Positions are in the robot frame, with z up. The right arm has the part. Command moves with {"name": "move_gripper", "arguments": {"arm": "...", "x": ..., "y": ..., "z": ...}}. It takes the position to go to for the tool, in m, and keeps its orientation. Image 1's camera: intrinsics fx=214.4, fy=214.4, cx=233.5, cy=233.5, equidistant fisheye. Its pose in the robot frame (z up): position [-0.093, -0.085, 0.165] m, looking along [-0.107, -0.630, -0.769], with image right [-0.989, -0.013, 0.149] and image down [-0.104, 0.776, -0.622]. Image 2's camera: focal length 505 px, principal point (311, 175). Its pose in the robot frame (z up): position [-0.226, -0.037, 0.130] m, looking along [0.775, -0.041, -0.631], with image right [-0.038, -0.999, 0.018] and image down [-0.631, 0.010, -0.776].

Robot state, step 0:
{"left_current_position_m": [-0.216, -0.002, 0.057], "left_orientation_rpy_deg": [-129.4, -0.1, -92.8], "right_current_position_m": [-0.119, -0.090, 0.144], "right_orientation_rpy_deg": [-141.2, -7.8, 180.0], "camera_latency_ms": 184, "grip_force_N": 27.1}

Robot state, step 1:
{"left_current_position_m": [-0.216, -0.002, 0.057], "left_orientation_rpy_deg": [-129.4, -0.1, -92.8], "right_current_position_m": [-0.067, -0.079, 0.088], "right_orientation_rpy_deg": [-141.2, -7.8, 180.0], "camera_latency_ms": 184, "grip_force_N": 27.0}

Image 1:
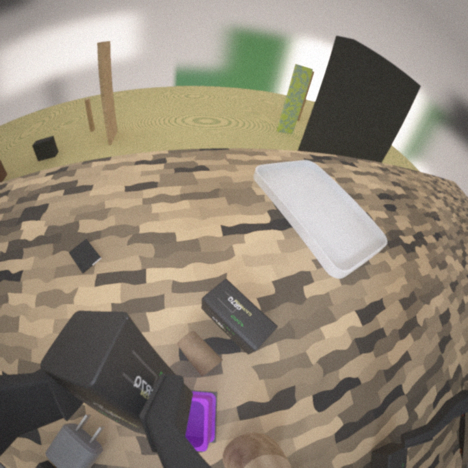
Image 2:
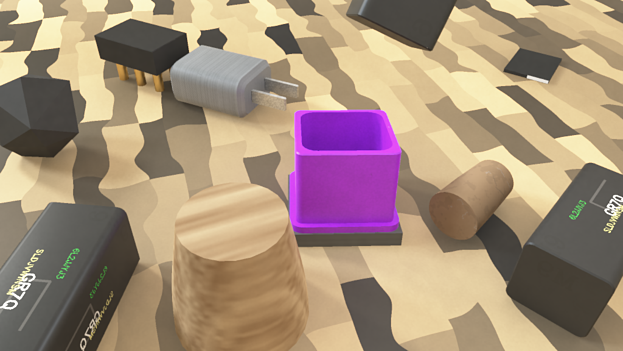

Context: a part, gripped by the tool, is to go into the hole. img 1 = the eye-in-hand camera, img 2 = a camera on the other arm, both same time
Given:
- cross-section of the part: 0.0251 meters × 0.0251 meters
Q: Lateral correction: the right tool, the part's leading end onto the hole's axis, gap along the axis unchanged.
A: {"name": "move_gripper", "arguments": {"arm": "right", "x": -0.066, "y": -0.068, "z": 0.088}}
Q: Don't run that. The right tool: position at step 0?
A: [-0.119, -0.090, 0.144]
